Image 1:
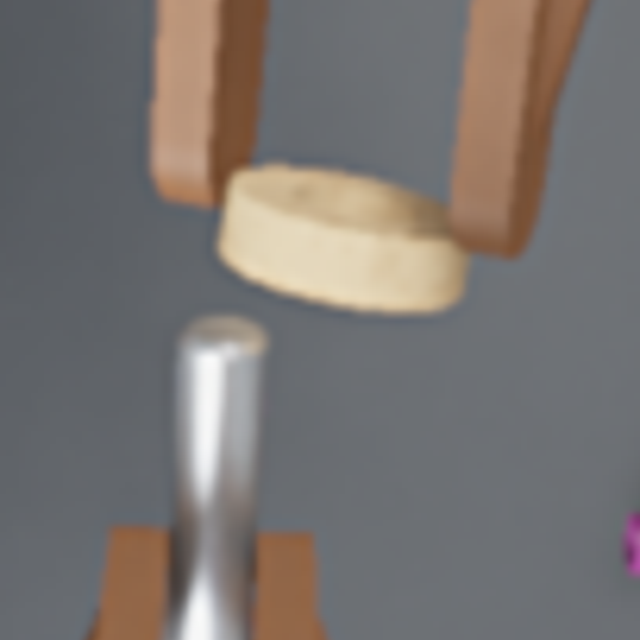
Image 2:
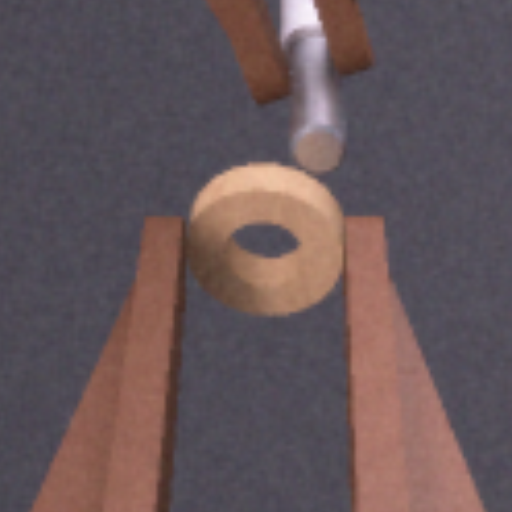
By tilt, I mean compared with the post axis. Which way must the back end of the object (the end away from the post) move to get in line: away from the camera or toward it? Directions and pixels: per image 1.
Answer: Toward it

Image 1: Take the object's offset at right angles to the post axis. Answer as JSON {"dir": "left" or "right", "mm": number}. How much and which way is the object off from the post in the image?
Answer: {"dir": "right", "mm": 8}

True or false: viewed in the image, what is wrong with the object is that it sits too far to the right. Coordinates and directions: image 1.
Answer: True

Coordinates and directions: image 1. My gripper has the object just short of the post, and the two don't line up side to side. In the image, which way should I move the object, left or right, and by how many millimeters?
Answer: Left, 8 mm

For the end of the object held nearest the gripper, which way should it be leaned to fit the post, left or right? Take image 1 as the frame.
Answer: left

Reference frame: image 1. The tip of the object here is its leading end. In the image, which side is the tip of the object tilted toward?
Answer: Left

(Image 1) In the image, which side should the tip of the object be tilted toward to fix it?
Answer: Right

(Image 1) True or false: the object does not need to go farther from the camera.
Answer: True
